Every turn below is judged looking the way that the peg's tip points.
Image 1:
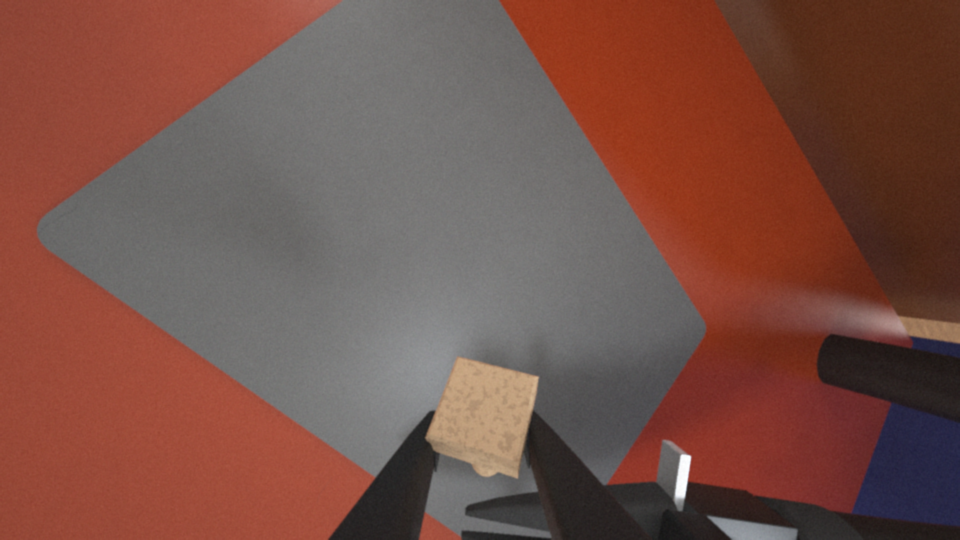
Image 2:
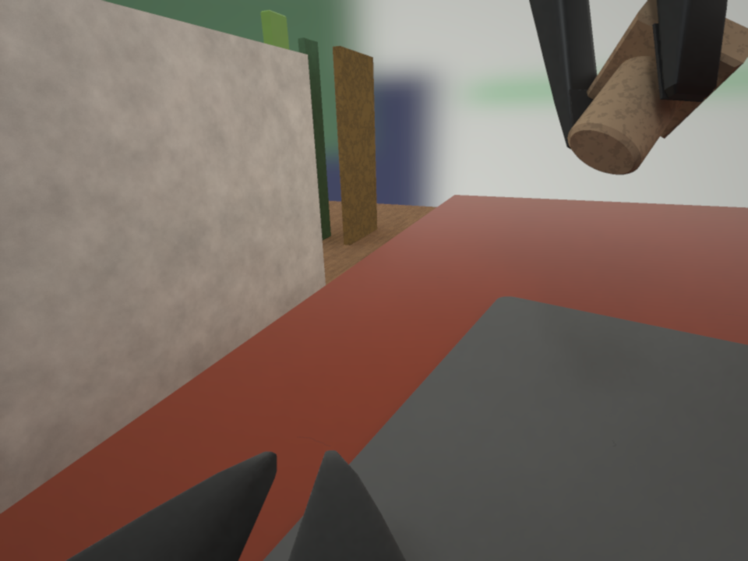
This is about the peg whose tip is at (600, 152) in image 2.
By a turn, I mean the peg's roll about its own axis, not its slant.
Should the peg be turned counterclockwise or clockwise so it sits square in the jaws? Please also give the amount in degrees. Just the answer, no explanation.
Counterclockwise, 19 degrees
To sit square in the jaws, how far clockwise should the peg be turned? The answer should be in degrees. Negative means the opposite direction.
-19
